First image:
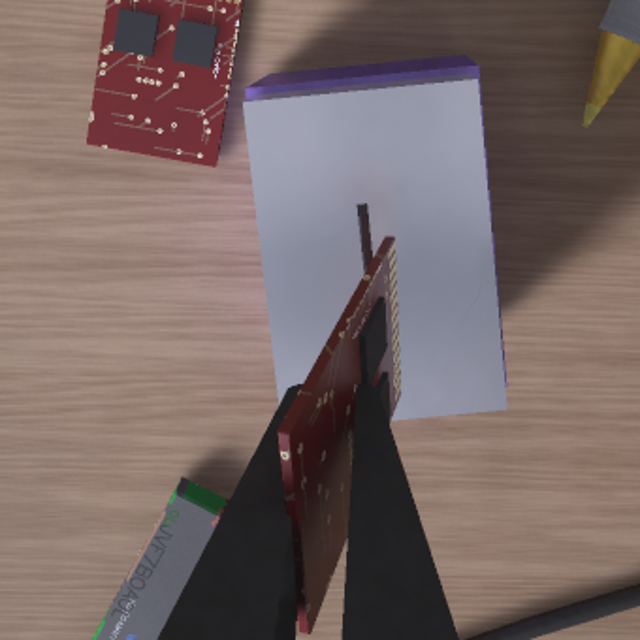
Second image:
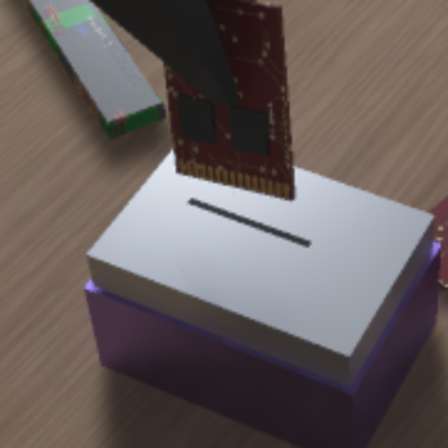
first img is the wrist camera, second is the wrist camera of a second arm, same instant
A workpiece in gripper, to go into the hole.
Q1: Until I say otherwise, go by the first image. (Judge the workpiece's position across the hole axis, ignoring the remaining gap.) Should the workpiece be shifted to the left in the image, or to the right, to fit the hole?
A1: It should be shifted to the left.
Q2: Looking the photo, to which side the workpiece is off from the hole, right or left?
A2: Right
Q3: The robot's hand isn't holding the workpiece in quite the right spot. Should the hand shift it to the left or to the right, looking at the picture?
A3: It should shift it to the left.
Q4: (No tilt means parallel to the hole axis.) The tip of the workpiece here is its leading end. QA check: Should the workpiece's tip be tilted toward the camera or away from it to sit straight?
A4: The tip should be tilted 14° away from the camera.
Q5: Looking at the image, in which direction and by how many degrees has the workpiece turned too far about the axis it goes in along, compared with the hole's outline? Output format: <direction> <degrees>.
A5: clockwise 5
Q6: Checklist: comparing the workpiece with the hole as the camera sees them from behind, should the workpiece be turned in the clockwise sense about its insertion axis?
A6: No
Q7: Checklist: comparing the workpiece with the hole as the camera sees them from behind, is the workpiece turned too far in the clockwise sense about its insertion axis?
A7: Yes
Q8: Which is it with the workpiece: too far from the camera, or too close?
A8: Too close to the camera, 0.8 mm.
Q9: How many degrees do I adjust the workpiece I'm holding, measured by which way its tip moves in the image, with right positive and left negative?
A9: -15°
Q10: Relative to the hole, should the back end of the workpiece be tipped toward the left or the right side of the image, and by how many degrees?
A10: Toward the right side, 15 degrees
